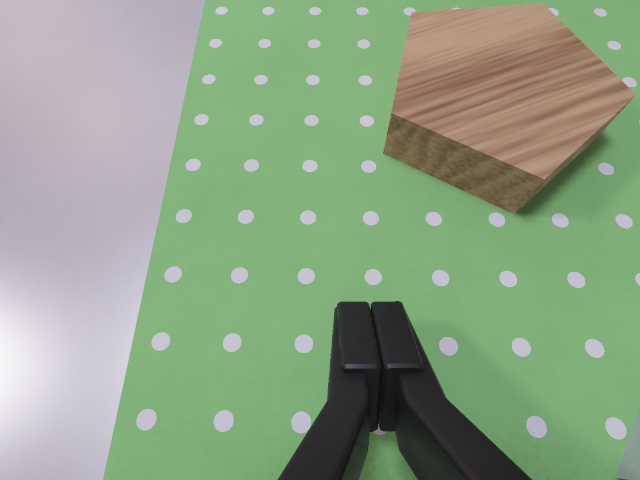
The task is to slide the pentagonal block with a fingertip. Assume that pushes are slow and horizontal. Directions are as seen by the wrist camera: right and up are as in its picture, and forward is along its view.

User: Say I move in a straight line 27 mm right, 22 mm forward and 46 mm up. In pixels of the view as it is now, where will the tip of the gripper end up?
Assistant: [459, 142]

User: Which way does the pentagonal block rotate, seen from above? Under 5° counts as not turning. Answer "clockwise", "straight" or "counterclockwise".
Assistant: straight

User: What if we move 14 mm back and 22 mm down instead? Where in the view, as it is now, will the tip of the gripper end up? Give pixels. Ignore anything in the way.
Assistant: [377, 466]
